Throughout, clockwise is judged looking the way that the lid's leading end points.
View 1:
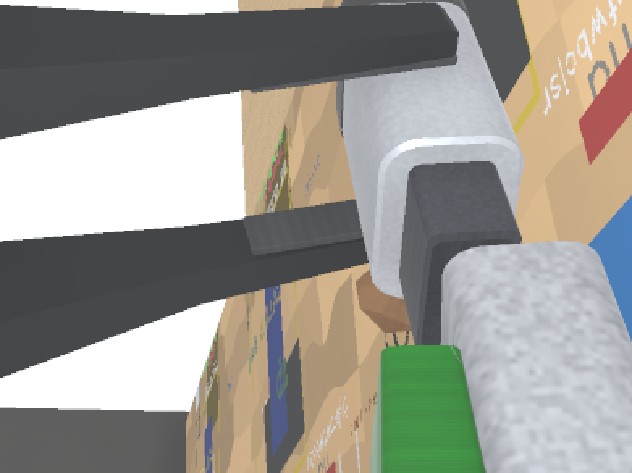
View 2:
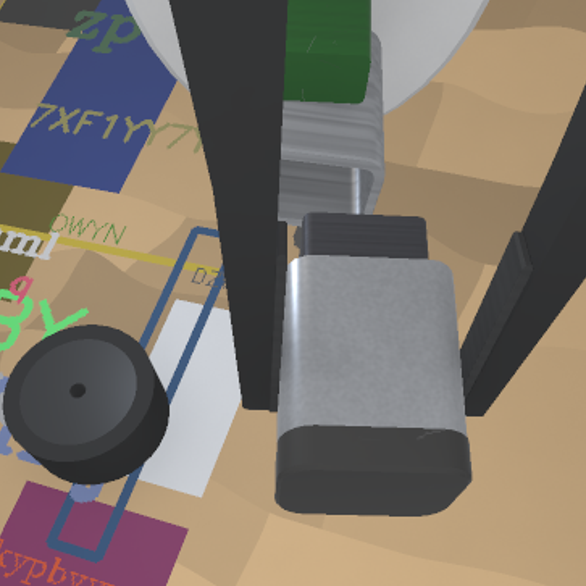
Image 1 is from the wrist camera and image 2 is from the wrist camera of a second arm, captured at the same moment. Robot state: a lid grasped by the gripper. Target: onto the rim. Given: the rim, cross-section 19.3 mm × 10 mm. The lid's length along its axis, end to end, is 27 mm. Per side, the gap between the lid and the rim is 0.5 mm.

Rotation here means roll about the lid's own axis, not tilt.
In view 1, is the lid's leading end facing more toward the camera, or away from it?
Away
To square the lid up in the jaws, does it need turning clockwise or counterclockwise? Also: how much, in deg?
4.6 degrees clockwise
